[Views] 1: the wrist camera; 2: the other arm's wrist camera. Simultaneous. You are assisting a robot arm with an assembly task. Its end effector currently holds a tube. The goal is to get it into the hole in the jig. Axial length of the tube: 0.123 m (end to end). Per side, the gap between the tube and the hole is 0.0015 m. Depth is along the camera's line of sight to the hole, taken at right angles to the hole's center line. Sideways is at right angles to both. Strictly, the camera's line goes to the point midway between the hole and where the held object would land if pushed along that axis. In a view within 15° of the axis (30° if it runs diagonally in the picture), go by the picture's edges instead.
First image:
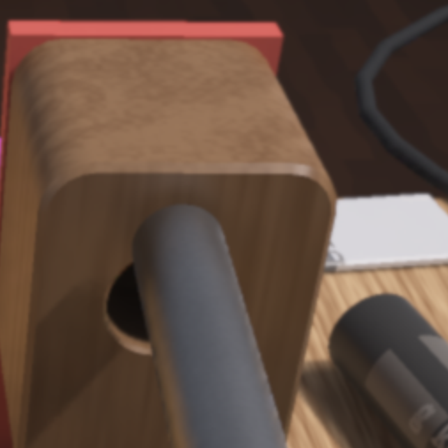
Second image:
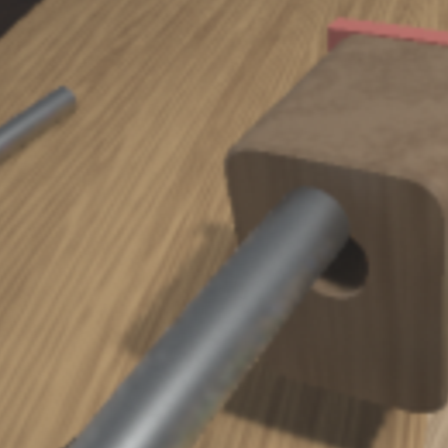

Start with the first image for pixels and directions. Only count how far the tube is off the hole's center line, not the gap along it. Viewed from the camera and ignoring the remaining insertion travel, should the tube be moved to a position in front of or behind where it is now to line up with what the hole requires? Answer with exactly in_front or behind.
behind
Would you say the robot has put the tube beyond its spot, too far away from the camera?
No
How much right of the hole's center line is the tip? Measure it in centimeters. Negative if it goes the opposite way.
+0.43
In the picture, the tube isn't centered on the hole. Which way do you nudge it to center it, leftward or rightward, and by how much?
Leftward, 4.3 mm
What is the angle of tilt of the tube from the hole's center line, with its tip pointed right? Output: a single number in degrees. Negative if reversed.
+2.2
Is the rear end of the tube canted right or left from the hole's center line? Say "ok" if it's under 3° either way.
ok
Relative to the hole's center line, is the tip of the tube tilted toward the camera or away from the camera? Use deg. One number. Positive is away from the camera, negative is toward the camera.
+1.0
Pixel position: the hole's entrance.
[161, 304]
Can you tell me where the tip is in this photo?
[177, 246]
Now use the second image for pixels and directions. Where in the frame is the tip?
[315, 219]
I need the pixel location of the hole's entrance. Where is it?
[325, 259]
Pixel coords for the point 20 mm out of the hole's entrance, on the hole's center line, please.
[269, 340]
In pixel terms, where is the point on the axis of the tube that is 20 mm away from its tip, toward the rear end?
[248, 299]
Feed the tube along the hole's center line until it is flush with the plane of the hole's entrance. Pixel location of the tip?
[322, 210]
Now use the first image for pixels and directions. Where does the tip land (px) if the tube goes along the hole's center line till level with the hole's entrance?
[174, 236]
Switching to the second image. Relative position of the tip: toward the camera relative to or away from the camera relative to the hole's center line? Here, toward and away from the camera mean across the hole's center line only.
toward
